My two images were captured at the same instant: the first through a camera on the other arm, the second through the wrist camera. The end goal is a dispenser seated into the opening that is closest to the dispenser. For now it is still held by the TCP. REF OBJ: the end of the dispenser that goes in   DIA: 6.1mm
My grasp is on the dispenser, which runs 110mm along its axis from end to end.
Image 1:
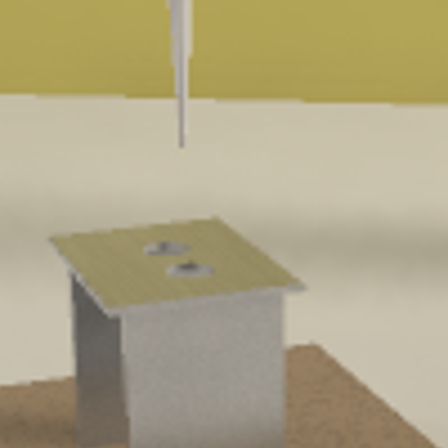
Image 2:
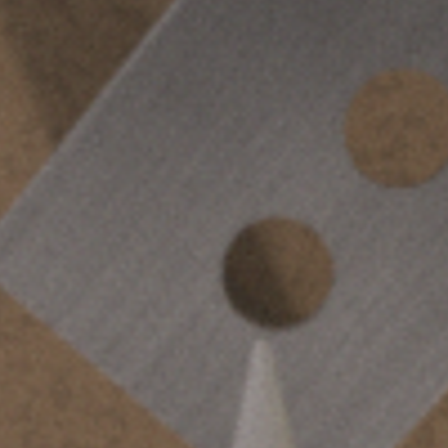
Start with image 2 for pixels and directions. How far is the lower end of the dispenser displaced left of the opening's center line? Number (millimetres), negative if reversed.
1

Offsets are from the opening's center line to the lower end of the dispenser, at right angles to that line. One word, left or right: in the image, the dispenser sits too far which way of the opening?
left
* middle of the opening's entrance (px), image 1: [189, 270]
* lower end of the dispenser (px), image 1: [183, 148]
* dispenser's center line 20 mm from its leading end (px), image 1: [180, 37]
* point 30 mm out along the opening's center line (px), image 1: [185, 114]
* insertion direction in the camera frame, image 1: [0.04, 0.92, 0.38]
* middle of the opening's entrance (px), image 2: [277, 274]
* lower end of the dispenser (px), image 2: [262, 348]
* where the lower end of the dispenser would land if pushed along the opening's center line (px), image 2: [262, 275]
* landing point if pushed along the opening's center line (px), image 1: [186, 272]
